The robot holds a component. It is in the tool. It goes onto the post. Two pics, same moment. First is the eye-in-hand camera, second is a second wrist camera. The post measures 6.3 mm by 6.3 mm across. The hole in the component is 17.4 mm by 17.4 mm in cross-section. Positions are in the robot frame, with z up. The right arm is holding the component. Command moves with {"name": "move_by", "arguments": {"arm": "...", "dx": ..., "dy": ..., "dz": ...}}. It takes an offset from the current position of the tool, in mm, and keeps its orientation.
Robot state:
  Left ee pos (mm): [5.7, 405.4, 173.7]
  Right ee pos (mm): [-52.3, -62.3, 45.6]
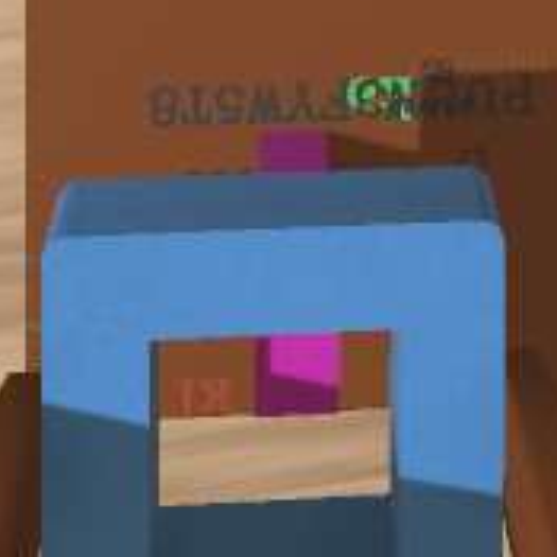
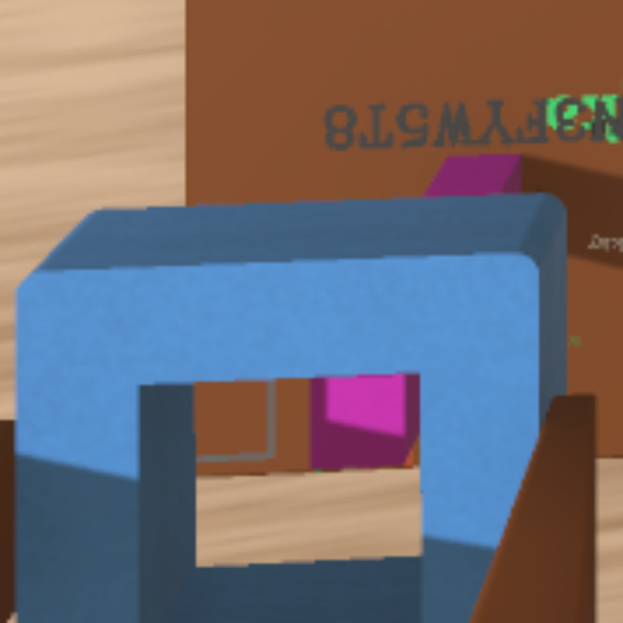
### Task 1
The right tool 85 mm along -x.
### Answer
{"name": "move_by", "arguments": {"arm": "right", "dx": -85.0, "dy": 0.0, "dz": 0.0}}
